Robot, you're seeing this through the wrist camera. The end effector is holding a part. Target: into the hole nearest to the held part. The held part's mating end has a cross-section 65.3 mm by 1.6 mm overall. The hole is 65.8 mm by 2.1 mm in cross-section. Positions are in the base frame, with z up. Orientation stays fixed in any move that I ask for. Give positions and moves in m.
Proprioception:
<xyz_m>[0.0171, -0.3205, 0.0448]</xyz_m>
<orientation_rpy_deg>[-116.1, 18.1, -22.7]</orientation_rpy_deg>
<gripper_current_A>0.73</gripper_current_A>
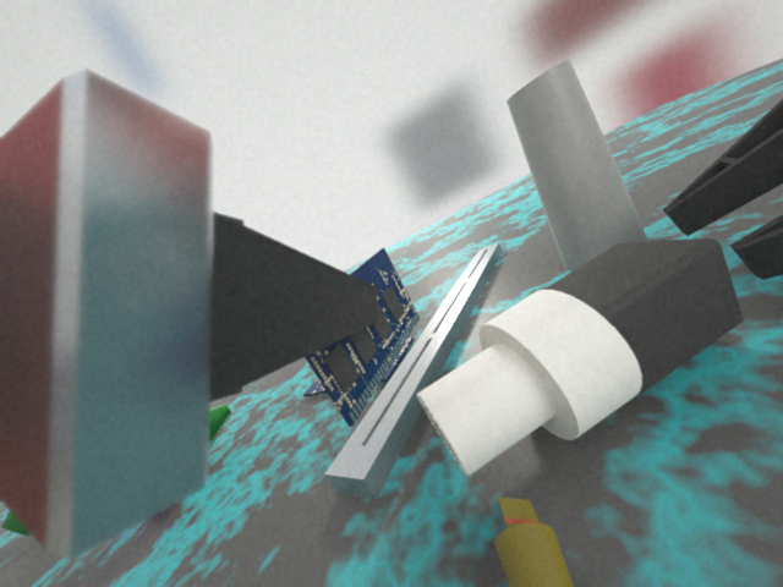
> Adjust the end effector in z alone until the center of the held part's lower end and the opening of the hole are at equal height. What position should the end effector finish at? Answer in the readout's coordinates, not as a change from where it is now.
[0.0171, -0.3205, 0.0332]
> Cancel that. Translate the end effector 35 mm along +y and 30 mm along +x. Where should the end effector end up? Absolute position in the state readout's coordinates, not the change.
[0.0471, -0.2855, 0.0448]
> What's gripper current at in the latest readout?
0.73 A
